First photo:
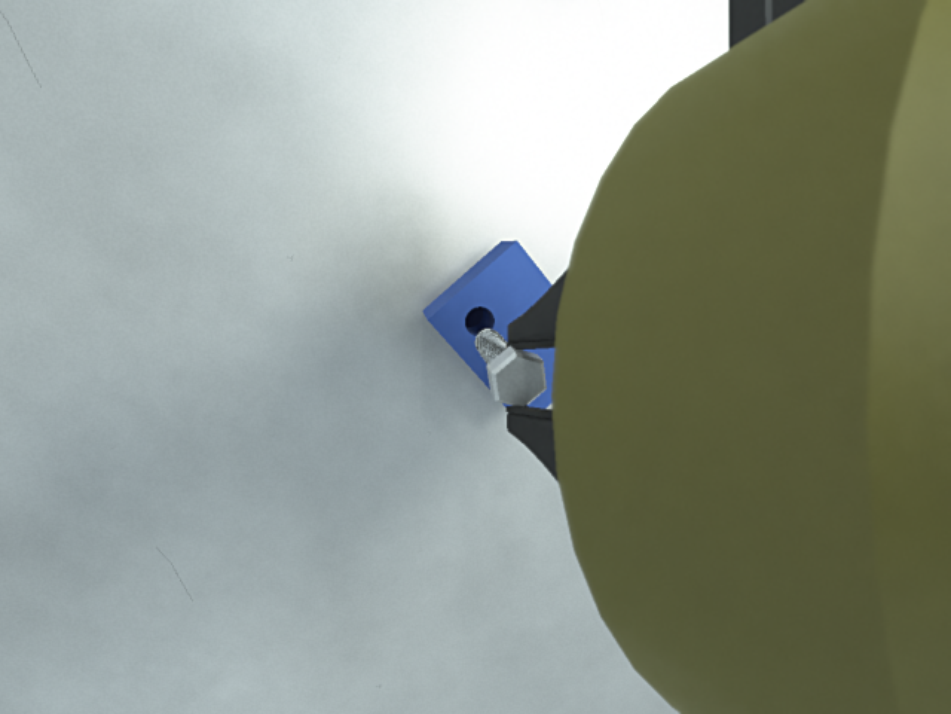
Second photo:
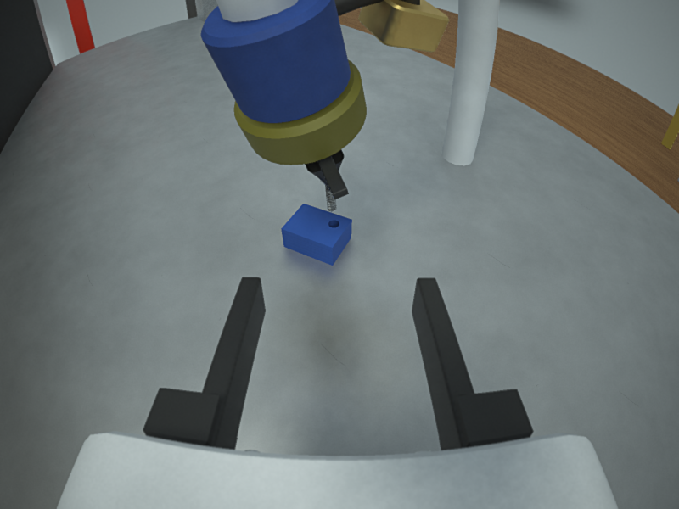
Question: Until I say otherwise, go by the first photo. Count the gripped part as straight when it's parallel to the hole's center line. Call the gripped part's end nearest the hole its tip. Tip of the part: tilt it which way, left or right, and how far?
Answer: 2° to the right

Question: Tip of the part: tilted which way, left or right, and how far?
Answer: 2° to the left

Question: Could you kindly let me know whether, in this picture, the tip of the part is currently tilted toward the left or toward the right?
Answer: The tip is tilted toward the left.

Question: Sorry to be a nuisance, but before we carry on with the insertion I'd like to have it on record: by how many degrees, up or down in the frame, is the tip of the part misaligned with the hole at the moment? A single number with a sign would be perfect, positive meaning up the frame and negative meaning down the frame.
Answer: +6°

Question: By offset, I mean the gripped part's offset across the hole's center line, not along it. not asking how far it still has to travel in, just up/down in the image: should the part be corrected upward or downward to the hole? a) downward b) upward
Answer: b
